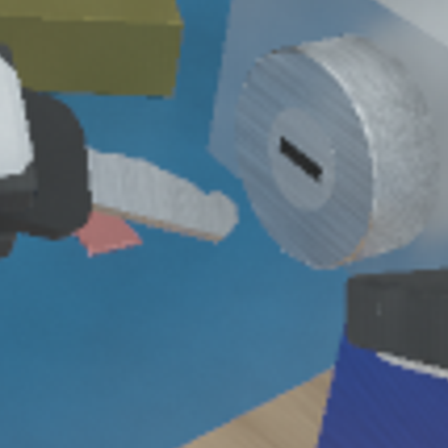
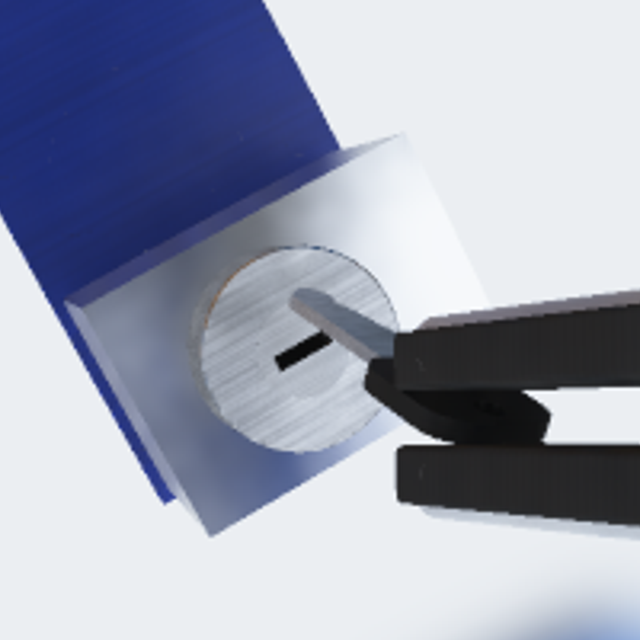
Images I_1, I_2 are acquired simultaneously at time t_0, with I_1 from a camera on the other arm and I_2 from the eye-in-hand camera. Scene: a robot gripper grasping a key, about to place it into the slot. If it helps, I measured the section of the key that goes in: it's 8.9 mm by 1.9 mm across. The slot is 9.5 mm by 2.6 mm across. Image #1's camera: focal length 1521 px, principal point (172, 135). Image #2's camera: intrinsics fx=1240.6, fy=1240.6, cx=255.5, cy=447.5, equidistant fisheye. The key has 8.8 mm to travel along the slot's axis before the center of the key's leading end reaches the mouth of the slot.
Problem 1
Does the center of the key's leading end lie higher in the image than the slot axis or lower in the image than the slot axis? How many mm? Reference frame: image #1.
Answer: lower, 5.3 mm

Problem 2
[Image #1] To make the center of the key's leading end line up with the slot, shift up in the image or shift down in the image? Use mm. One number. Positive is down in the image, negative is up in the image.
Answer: -5.3

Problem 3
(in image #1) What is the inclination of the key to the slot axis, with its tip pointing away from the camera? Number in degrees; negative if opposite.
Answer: +12

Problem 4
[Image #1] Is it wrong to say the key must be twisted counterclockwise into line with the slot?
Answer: No

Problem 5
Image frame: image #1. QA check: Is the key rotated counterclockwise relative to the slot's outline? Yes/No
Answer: No

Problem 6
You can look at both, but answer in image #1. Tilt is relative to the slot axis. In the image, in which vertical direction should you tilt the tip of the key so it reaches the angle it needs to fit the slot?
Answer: Up

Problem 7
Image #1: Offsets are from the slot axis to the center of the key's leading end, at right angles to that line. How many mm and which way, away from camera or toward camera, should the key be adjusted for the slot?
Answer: 7.2 mm toward the camera.

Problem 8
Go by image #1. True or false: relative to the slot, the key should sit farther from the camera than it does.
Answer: False
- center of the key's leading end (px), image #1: (232, 215)
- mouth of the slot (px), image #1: (300, 159)
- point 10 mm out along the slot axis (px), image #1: (243, 173)
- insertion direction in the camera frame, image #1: [0.83, -0.19, 0.53]
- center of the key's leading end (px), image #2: (305, 294)
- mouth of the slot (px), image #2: (303, 349)
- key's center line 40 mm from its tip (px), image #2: (473, 410)
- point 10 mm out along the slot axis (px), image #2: (321, 354)
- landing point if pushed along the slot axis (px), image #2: (289, 292)
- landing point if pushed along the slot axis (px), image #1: (281, 202)

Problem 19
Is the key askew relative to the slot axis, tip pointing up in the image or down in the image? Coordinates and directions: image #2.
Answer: up

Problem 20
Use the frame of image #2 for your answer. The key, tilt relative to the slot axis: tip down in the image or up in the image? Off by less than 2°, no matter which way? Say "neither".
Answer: up
